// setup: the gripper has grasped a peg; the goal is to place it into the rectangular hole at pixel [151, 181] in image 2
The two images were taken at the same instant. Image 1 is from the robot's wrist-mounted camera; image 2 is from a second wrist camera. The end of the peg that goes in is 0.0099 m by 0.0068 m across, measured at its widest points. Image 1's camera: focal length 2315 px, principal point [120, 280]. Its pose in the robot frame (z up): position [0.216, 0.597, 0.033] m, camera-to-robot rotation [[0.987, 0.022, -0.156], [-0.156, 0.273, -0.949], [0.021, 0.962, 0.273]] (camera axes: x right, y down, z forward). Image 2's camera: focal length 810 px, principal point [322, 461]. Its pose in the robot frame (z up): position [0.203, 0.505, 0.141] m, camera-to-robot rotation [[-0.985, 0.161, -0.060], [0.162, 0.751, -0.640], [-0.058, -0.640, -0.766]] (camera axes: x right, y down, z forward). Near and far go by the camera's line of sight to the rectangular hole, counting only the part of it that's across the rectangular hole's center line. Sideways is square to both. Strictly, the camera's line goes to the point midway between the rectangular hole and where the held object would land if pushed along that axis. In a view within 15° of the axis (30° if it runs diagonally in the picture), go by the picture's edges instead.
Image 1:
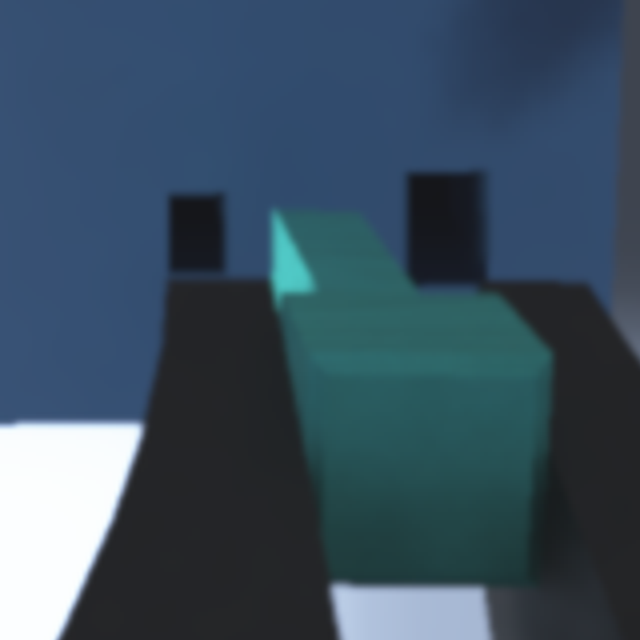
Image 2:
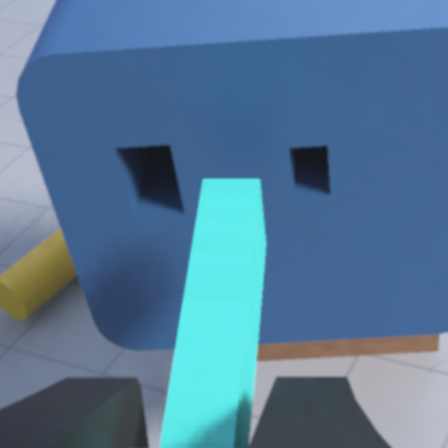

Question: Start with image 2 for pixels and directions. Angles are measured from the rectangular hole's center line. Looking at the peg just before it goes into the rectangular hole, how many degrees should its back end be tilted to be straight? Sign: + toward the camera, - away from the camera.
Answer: +5°
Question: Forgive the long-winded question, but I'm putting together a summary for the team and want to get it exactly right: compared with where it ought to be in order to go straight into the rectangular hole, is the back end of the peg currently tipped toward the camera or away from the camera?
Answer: Away
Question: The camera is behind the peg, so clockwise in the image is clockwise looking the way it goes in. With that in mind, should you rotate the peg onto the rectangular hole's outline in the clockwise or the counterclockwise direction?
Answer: Rotate it in the counterclockwise direction.
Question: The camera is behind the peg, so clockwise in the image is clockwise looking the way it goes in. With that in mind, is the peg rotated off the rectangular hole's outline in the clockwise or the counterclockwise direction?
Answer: It's rotated off in the clockwise direction.
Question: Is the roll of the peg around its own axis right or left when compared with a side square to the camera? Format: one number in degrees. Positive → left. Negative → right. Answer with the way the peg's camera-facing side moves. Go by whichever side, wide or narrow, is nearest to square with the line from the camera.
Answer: +12
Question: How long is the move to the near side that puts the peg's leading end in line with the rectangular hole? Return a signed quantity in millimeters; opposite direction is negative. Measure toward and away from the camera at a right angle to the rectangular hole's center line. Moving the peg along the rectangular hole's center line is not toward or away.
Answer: -4.3
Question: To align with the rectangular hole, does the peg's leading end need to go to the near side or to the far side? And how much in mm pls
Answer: far side, 4.3 mm
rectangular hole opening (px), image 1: [447, 229]
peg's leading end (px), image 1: [314, 270]
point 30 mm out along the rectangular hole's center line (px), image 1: [498, 332]
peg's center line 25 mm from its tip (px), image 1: [352, 338]
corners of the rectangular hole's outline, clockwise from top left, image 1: [406, 172], [491, 170], [488, 285], [404, 287]
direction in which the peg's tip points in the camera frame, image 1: [-0.02, -0.20, 0.98]
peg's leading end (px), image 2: [235, 212]
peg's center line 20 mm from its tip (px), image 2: [222, 327]
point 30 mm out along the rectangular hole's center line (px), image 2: [119, 329]
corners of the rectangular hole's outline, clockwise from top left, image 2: [115, 148], [170, 144], [184, 213], [133, 216]
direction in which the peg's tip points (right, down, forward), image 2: [0.02, -0.81, 0.58]
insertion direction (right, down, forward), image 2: [-0.02, -0.77, 0.64]
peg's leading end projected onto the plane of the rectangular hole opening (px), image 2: [239, 171]
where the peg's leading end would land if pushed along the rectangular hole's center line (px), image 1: [307, 239]
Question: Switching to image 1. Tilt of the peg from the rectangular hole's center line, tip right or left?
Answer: left
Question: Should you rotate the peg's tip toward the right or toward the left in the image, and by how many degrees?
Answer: Toward the right, 4°
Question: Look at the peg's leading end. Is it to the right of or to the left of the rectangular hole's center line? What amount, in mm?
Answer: left, 11.5 mm
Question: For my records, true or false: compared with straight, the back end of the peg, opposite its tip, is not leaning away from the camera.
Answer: True
